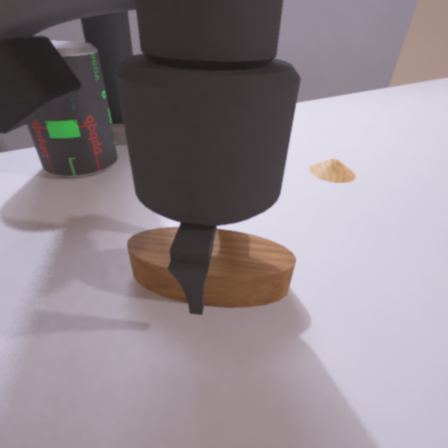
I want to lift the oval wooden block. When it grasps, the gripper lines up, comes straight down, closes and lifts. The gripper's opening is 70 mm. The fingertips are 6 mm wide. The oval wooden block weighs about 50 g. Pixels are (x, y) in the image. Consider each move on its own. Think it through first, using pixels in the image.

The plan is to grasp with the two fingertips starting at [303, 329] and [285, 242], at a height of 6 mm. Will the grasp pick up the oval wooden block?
Way in: clear.
The fingers overlap it by 19 mm from their tips.
They only catch its edge, so the first finger pushes it aside.
Answer: No.

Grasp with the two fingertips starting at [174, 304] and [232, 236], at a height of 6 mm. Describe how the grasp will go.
Way in: clear.
The fingers overlap it by 19 mm from their tips.
Width at the pads: 45 mm
Once gripped, the pads press on it about 10° from head-on.
Weight: about 50 g
Center of mass: [209, 264], 5 mm horizontally from the middle of where it's gripped
The pads can hold that.
Answer: It's held firmly, and lifts cleanly.

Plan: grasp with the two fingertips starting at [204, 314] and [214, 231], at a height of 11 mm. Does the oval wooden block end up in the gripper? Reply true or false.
Way in: clear.
The fingers overlap it by 14 mm from their tips.
Width at the pads: 41 mm
Once gripped, the pads press on it head-on.
Weight: about 50 g
Center of mass: [209, 264], 1 mm horizontally from the middle of where it's gripped
The pads can hold that.
Answer: true

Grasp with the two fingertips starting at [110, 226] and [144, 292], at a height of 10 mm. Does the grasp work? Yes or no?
Way in: clear.
The fingers overlap it by 16 mm from their tips.
They only catch its edge, so the first finger pushes it aside.
Answer: No

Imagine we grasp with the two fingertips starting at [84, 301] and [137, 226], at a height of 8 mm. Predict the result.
Way in: clear.
Between the pads: nothing. They close 8 mm to the side of it.
Answer: The fingers miss it, and close on air.
